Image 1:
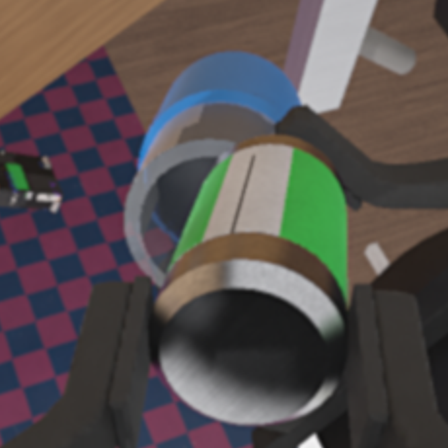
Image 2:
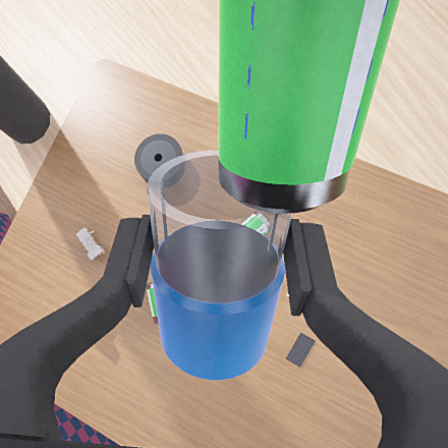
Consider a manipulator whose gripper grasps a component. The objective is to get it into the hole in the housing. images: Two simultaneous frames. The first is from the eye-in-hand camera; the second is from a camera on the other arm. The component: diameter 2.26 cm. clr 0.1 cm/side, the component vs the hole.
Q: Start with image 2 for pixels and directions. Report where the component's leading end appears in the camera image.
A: [279, 186]

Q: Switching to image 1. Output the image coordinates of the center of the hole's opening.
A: [211, 229]

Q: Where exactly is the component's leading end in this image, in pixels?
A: [273, 202]

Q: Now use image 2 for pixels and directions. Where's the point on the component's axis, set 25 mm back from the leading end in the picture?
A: [302, 20]

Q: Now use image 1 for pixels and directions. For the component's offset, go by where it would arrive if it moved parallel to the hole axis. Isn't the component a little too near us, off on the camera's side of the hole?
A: Yes

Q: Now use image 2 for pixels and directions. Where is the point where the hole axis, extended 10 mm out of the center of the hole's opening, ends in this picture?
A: [223, 134]

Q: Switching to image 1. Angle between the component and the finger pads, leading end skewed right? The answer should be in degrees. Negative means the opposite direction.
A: 5

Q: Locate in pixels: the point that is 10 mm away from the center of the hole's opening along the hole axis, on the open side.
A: [205, 257]

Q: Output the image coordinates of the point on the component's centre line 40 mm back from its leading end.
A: [244, 348]

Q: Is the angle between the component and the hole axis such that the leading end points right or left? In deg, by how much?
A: right, 3°

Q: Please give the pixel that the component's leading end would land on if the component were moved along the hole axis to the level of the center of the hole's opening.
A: [273, 197]

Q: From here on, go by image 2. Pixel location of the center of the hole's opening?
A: [220, 183]

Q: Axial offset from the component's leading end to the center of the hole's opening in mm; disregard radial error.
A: 2.1 mm

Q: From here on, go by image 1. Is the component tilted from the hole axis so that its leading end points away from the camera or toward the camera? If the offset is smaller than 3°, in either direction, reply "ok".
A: ok

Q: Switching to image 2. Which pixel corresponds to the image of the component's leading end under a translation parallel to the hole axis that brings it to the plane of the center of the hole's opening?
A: [277, 196]

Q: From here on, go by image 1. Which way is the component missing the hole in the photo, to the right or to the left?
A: It's missing it to the right.

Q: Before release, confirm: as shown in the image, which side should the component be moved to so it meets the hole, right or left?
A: Left

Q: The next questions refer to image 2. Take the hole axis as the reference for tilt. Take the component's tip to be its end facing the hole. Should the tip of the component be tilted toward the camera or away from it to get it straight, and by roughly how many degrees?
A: Away from the camera, 2°

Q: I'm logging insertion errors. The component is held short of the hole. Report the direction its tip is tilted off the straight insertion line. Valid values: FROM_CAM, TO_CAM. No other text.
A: TO_CAM
